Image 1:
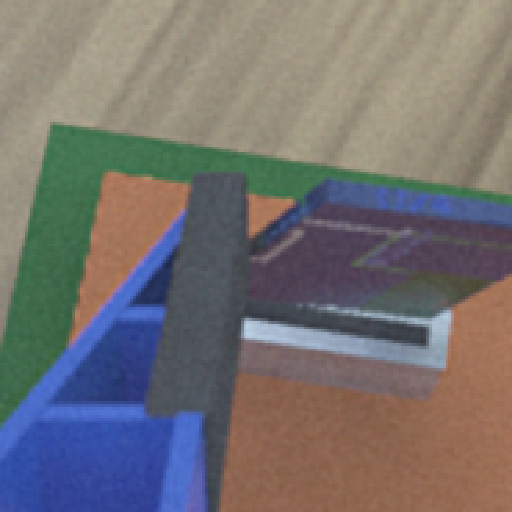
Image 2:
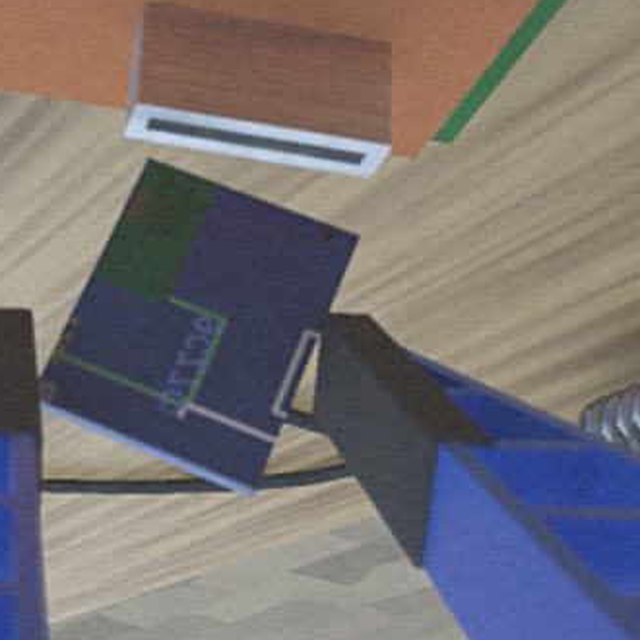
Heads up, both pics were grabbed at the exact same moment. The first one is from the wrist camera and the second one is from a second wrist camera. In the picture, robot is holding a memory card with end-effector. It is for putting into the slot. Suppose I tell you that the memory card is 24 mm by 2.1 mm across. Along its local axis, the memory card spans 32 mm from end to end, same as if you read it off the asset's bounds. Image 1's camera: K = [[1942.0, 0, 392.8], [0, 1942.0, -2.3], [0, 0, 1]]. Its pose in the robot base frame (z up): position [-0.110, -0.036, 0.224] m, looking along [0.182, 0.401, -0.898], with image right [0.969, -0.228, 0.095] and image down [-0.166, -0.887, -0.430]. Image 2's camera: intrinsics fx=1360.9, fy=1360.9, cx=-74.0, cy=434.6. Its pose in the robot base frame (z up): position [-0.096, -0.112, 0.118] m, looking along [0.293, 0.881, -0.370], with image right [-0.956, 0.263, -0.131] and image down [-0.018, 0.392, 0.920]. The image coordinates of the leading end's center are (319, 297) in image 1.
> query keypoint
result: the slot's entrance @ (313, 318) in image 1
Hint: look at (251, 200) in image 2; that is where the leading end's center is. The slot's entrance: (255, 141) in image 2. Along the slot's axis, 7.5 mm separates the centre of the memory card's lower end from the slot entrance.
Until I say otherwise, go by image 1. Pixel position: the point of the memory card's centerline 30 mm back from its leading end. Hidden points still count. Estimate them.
(446, 214)
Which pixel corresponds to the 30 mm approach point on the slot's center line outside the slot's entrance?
(333, 224)
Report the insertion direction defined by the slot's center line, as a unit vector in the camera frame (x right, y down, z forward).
[-0.10, 0.43, 0.90]
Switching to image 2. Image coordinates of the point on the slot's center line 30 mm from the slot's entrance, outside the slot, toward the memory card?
(243, 389)
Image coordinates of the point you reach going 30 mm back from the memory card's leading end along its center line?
(146, 430)
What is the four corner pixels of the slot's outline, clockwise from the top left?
(149, 117), (367, 153), (359, 165), (144, 129)
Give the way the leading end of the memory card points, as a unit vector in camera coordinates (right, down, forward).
[0.43, -0.83, 0.35]
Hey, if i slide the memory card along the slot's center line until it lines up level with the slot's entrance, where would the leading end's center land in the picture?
(254, 141)
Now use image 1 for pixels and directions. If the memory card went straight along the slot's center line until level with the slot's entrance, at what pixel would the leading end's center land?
(315, 318)
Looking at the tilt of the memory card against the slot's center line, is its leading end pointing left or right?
left
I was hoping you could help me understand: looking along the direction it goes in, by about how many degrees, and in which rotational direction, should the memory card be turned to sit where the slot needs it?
7.5° clockwise
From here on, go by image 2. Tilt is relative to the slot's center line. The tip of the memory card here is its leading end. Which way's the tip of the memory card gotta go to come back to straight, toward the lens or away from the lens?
Toward
